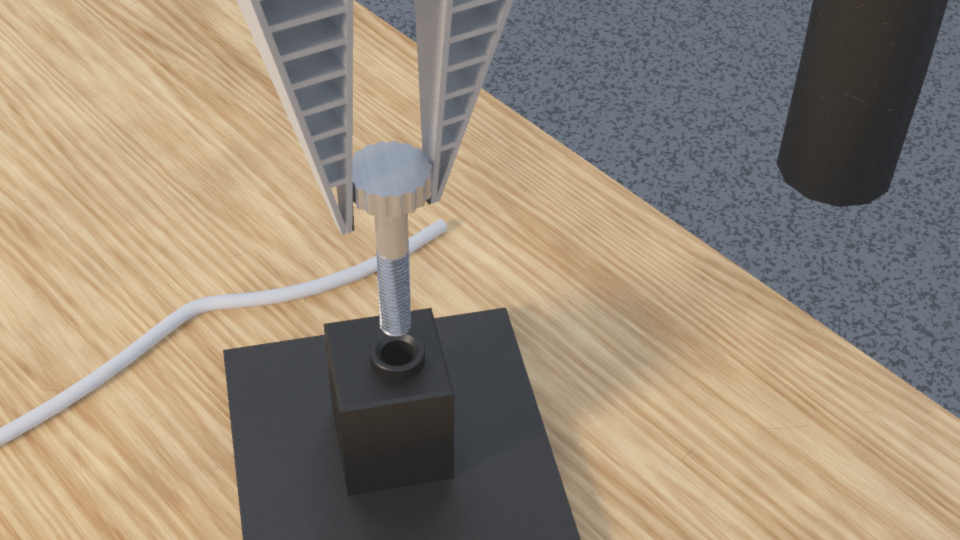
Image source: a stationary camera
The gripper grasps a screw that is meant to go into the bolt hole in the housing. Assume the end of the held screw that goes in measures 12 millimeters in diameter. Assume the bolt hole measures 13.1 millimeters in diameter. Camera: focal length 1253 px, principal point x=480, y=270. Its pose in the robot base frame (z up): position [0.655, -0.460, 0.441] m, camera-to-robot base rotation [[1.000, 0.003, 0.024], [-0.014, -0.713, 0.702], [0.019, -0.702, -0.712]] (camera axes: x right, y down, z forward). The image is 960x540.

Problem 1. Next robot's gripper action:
Move the screw 2.0 mm away from the camera. Then push it straight in.
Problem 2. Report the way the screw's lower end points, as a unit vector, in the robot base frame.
[0.00, 0.00, -1.00]
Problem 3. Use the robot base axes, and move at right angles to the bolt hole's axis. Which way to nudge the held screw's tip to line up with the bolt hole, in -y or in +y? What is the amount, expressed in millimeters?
2.0 mm +y
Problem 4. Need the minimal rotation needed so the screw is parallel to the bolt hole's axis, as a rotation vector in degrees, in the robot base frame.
[0, 0, 0]
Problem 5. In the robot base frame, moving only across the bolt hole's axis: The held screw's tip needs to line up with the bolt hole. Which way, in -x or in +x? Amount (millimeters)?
0.1 mm +x
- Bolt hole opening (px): x=397, y=349
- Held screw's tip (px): x=395, y=325
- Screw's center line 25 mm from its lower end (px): x=393, y=279
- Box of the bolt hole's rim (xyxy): [380, 336, 414, 362]
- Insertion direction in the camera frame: [-0.02, 0.70, 0.71]
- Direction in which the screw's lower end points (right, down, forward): [-0.02, 0.70, 0.71]
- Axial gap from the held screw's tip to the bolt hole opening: 16.1 mm
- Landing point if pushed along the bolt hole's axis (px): x=397, y=353
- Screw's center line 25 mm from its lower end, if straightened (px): x=393, y=279
